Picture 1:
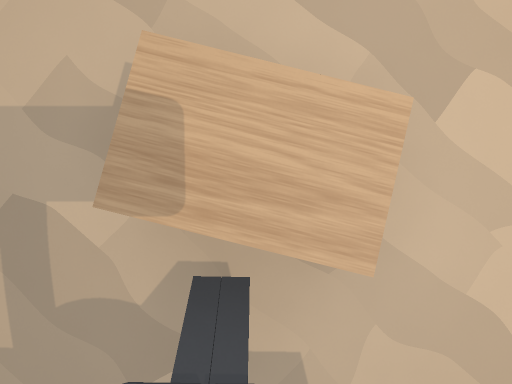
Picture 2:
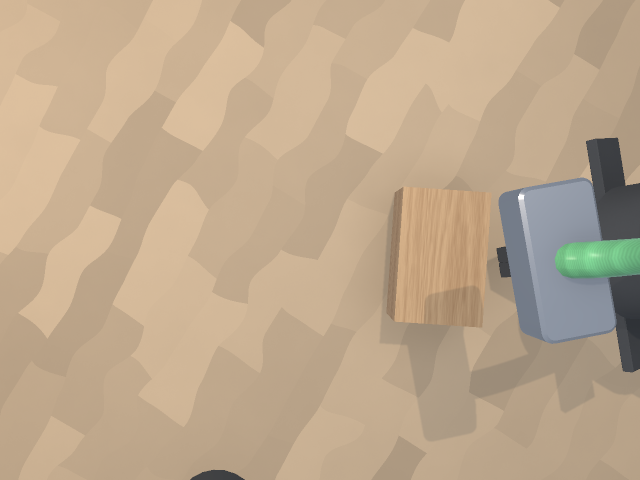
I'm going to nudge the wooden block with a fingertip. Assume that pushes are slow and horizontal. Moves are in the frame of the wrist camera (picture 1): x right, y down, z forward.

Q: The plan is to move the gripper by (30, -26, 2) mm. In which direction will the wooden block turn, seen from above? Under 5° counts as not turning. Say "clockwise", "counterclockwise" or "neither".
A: counterclockwise
